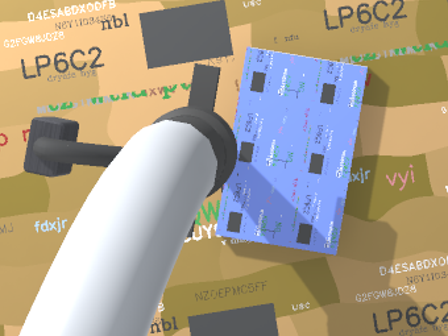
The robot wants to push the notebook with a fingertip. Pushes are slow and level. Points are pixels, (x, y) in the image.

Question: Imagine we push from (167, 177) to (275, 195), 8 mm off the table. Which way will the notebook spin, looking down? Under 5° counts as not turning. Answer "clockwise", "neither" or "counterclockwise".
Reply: counterclockwise
